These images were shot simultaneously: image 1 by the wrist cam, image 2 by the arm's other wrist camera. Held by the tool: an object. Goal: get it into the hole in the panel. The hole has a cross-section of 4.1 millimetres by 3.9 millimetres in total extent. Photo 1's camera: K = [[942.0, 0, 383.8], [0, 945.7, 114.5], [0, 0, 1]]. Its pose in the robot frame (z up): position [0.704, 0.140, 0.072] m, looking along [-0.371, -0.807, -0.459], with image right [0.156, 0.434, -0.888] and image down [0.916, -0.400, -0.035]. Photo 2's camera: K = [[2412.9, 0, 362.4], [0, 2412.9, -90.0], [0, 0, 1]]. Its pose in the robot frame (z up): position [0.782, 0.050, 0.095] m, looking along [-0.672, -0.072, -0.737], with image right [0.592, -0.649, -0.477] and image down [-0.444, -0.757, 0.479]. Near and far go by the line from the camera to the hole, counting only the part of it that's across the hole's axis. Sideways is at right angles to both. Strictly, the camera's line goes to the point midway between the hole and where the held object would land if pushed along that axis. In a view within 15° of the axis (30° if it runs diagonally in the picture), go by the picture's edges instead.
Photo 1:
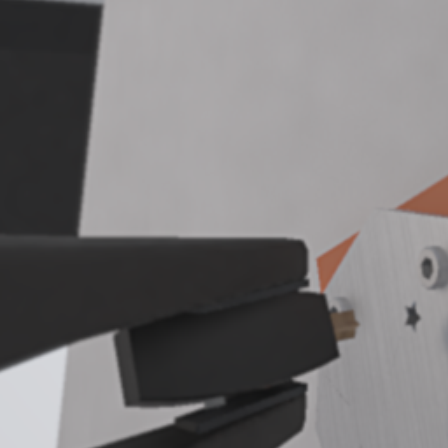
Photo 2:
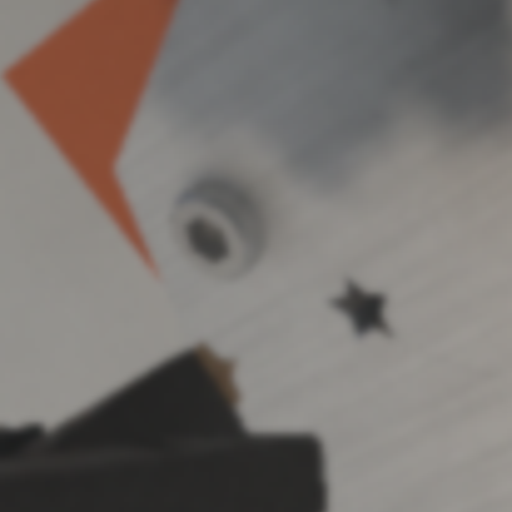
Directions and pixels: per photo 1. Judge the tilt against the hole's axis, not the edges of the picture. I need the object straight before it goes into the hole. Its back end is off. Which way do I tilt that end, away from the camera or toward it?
Away from the camera.
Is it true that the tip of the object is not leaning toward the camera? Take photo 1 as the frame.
Yes
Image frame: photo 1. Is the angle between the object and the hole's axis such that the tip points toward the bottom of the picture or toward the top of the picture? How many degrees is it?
up, 6 degrees
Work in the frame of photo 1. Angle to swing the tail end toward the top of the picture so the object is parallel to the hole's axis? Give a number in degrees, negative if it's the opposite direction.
6
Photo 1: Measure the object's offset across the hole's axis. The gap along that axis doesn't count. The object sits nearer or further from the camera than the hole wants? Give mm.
Nearer, 3.5 mm.
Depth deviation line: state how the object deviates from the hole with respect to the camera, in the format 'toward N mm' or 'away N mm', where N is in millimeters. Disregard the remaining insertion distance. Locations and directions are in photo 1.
toward 3.5 mm
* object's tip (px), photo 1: (352, 323)
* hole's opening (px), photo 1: (412, 316)
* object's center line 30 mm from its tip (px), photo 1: (132, 365)
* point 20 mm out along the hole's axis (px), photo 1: (282, 323)
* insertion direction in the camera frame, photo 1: [0.85, 0.07, 0.52]
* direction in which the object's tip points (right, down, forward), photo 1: [0.79, -0.02, 0.61]
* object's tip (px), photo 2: (215, 373)
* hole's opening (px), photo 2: (361, 309)
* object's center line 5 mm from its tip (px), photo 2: (162, 420)
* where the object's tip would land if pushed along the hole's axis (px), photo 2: (336, 255)
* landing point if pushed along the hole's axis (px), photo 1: (426, 319)
